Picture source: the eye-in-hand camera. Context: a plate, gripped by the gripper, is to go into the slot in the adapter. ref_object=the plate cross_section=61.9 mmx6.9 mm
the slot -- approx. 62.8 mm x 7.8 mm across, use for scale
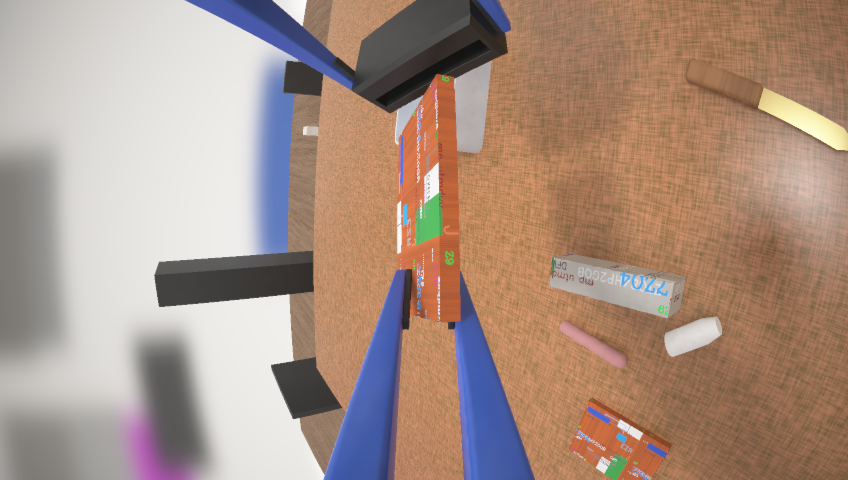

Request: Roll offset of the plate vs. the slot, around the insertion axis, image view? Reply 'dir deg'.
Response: ccw 30

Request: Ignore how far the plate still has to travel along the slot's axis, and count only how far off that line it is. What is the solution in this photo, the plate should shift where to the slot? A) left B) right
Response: B

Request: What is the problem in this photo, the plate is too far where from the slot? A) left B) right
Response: A

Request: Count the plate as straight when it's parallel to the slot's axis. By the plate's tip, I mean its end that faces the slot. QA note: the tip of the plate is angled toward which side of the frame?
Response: Left

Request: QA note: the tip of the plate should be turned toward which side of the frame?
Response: Right

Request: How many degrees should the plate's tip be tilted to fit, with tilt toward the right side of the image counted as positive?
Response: 3°

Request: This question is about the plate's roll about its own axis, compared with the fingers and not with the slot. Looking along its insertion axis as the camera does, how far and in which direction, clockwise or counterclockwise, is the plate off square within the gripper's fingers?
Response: It's 17° clockwise off square in the fingers.

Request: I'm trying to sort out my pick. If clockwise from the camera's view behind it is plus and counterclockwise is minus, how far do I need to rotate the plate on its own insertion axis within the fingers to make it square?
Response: -17°

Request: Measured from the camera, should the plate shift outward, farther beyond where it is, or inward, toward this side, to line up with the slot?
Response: Inward

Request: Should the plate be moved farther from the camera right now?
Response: No

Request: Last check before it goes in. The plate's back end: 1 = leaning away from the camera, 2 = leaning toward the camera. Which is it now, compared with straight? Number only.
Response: 1
